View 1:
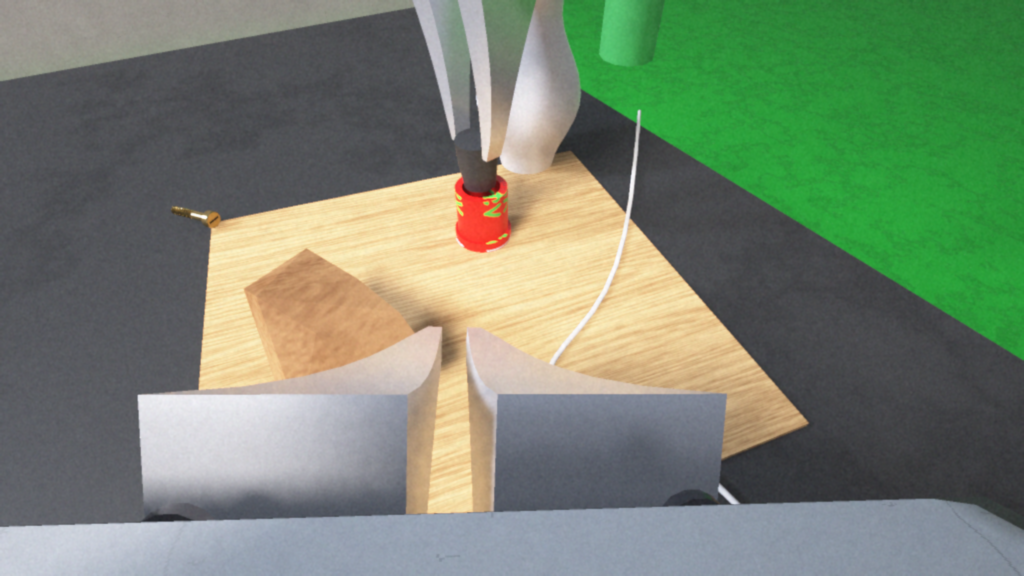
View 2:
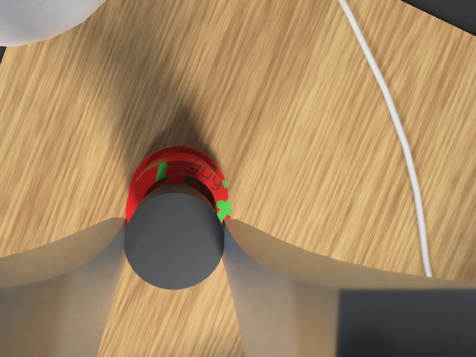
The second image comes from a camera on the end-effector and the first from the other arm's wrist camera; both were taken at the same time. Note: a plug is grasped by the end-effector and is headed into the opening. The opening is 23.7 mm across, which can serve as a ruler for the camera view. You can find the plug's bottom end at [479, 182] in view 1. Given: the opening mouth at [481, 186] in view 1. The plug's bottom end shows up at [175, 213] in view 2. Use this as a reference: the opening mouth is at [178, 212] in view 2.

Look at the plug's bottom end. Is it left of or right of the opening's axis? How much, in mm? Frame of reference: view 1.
Left, 0.6 mm

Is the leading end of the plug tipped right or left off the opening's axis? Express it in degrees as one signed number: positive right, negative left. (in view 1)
2

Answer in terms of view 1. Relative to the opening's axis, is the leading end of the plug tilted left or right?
Right

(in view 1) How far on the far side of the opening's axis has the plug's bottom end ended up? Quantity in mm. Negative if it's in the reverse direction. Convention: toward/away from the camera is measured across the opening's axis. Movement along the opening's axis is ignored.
0.8

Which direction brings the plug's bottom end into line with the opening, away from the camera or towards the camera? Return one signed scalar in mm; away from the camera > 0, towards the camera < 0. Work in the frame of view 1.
-0.8

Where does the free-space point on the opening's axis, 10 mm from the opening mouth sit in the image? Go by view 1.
[480, 172]

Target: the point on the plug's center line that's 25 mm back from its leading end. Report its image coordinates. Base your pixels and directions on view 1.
[476, 146]

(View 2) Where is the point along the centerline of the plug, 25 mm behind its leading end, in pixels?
[174, 236]

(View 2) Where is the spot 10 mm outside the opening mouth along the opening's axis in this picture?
[178, 219]

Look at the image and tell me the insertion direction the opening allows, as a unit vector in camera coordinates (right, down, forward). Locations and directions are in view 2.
[-0.11, -0.13, 0.99]

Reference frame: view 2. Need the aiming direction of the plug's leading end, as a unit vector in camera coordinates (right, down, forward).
[-0.11, -0.16, 0.98]

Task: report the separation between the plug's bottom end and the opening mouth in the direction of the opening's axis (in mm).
1.9 mm

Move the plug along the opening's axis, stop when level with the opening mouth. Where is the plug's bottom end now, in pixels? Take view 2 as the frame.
[175, 212]

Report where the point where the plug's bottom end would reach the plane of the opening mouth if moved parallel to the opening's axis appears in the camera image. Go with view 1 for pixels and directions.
[480, 185]

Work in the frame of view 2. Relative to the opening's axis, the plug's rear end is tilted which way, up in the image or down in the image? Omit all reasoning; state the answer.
Down

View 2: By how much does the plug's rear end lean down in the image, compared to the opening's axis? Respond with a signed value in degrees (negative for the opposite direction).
2
